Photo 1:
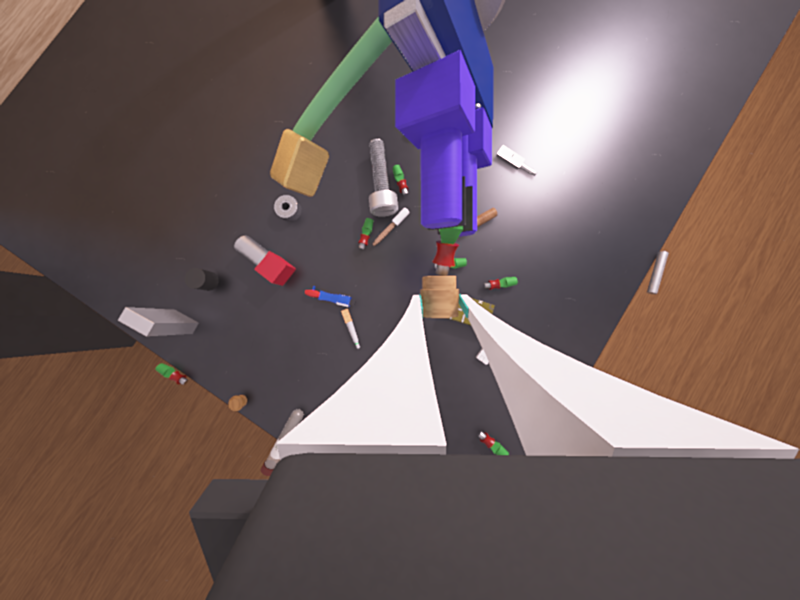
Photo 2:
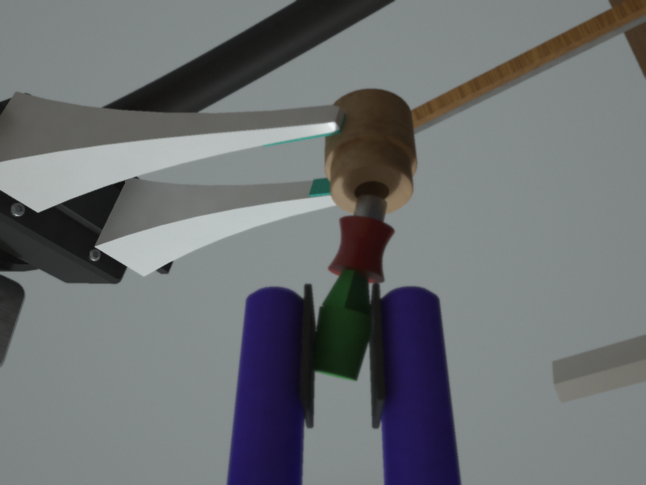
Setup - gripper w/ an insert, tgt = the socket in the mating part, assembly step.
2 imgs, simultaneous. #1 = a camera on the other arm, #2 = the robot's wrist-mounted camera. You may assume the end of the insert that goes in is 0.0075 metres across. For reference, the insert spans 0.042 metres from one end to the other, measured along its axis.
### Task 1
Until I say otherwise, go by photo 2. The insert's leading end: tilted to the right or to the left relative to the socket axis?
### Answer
Right

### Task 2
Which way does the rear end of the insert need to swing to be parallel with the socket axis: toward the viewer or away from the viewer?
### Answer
Toward

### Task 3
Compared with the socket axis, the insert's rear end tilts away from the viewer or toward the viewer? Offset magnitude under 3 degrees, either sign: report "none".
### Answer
Away

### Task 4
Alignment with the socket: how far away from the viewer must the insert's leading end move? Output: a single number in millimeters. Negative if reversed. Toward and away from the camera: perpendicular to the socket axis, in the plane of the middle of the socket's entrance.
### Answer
-1.4
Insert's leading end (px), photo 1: [441, 274]
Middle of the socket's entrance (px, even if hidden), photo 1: [439, 276]
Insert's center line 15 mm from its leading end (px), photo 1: [446, 249]
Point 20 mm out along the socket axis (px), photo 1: [439, 243]
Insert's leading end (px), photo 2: [372, 200]
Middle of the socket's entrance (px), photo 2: [371, 192]
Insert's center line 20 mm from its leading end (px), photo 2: [354, 279]
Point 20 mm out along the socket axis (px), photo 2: [374, 262]
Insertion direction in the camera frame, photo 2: [0.02, -0.84, 0.55]
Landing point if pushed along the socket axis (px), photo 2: [372, 196]
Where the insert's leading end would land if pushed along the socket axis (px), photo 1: [441, 276]
